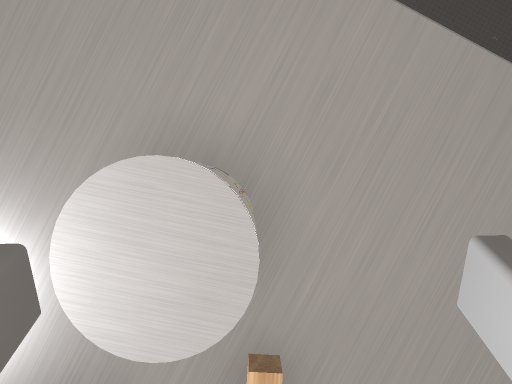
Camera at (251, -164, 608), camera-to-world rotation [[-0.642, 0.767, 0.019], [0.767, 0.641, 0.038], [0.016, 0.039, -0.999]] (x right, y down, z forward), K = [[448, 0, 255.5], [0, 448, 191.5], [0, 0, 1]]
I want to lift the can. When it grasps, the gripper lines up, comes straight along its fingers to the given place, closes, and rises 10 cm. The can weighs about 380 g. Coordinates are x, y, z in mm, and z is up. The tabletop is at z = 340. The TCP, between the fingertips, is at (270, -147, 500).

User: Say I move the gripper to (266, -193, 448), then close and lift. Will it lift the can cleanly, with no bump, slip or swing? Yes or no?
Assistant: No

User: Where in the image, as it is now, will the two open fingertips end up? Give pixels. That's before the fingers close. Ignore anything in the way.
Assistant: (10, 156) and (304, 152)

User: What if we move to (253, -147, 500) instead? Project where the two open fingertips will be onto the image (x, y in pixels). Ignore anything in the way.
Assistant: (81, 230) and (510, 223)

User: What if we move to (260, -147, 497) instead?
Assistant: (64, 249) and (482, 241)

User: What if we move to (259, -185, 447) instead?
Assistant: (42, 156) and (333, 152)

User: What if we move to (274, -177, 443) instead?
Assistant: (38, 202) and (322, 198)

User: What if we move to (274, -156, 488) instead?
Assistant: (20, 262) and (408, 255)

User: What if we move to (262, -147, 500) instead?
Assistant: (55, 255) and (484, 248)
